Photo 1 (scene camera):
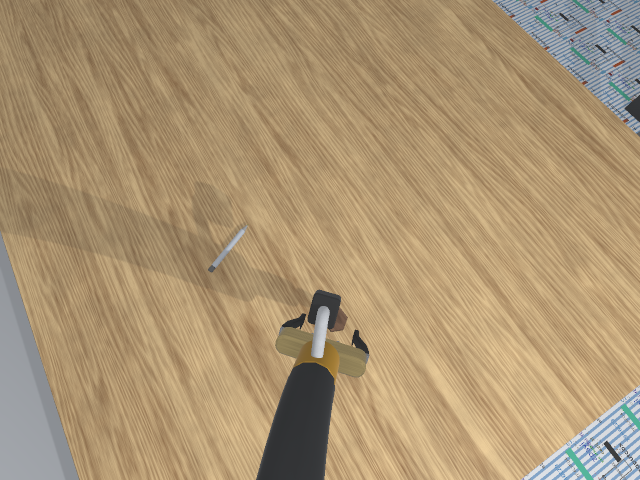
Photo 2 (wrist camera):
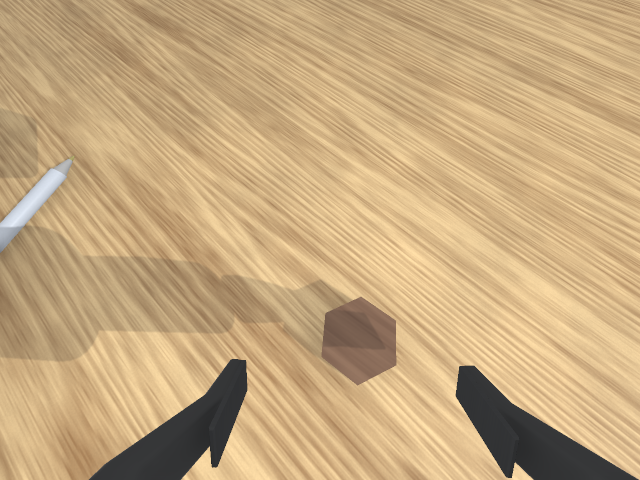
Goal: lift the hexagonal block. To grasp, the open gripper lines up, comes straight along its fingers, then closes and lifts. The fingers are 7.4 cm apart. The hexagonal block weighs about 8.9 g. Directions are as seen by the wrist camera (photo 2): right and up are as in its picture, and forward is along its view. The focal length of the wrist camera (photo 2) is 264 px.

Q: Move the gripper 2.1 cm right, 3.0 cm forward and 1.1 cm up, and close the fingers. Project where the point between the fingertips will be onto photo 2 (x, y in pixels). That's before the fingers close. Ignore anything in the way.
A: [389, 319]

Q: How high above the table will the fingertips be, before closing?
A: 1.5 cm

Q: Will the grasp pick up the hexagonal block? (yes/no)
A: yes

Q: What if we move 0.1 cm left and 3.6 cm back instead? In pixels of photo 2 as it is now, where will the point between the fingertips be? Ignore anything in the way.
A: [366, 462]

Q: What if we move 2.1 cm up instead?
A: [351, 319]
